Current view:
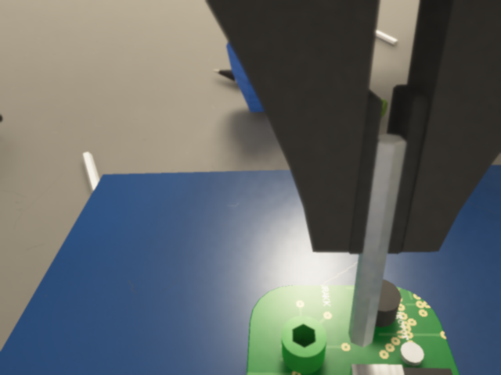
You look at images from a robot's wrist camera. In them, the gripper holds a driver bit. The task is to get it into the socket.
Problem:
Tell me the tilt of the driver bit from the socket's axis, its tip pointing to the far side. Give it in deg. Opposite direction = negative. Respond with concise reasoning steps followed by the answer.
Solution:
Tip at [359, 338]
30 mm back along its center line: [383, 179]
If it were straight, that would be at [385, 207]
The difference has a component of 31.2 px to the far side
At about 4.84 px/mm, that's 31.2 / 4.84 = 6.4 mm
Its tail end leans asin(6.4 / 30) = 12° that way, so its tip points to the near side
Answer: -12
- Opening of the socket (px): [303, 335]
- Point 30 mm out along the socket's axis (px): [307, 206]
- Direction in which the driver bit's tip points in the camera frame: [0.02, 0.89, 0.45]
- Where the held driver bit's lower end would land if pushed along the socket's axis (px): [359, 340]
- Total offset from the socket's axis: 9.4 mm
